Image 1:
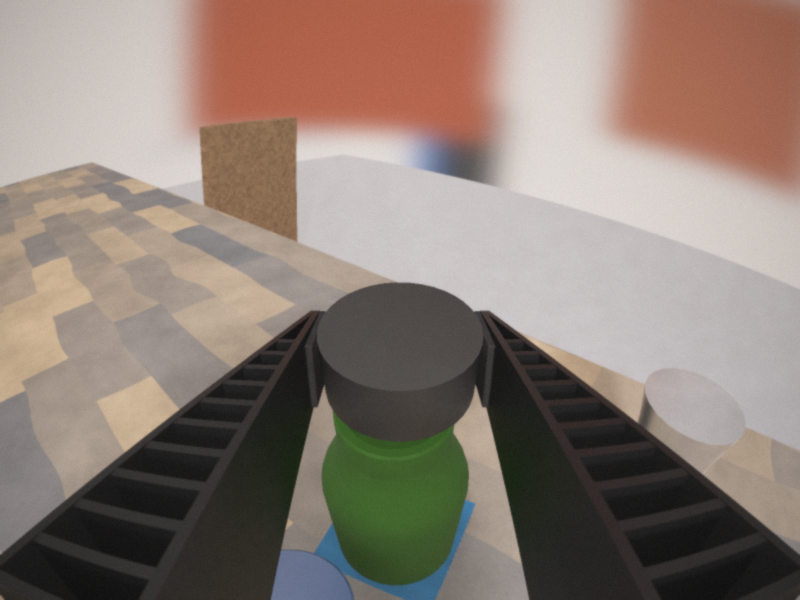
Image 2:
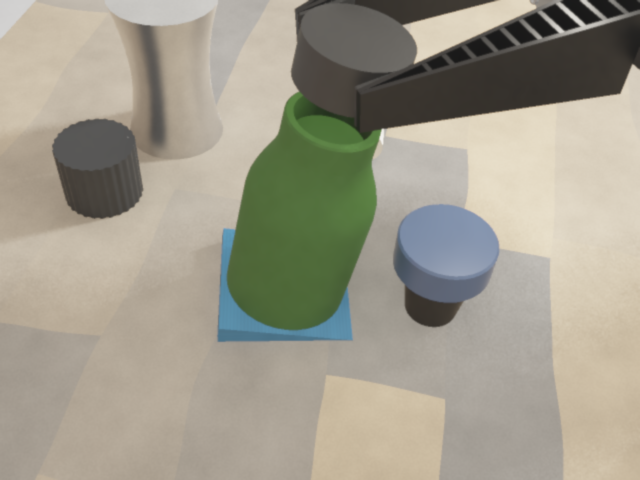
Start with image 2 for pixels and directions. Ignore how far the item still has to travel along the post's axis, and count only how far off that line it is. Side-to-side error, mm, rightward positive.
1 mm
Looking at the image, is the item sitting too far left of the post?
No
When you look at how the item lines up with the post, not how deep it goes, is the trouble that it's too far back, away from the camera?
Yes
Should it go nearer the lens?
Yes
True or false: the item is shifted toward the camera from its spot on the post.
False
